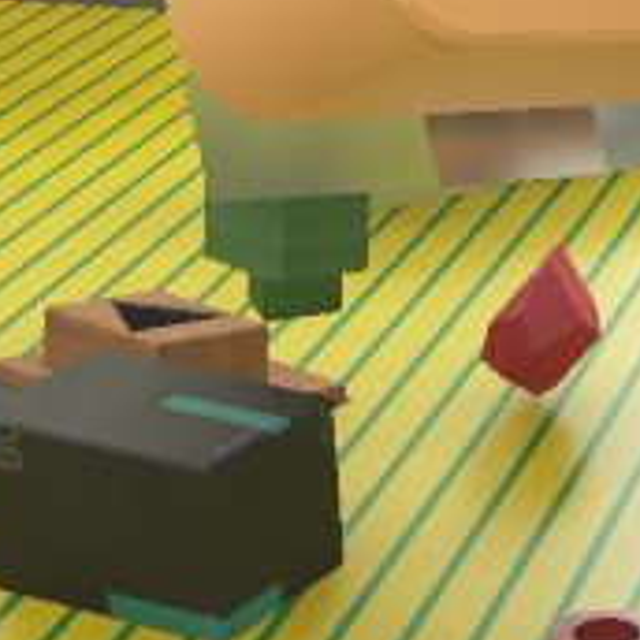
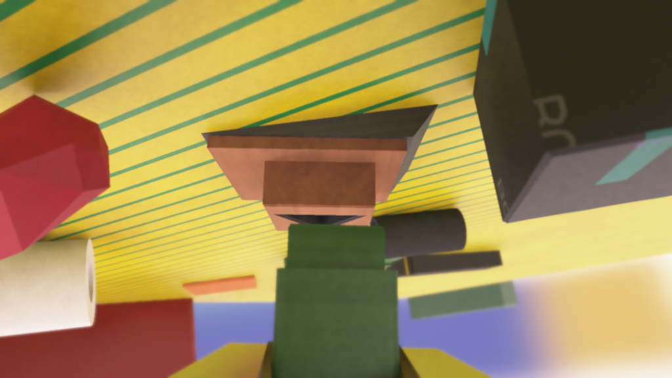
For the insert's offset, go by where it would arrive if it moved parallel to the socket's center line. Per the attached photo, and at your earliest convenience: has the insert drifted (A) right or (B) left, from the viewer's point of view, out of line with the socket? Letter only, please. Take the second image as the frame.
A
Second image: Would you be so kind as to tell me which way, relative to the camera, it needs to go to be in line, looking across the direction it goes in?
Away from the camera
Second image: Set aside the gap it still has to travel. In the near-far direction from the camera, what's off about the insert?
It's too near the camera.
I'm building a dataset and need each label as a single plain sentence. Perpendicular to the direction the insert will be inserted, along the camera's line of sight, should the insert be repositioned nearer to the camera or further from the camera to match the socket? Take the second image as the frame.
It should be repositioned further from the camera.
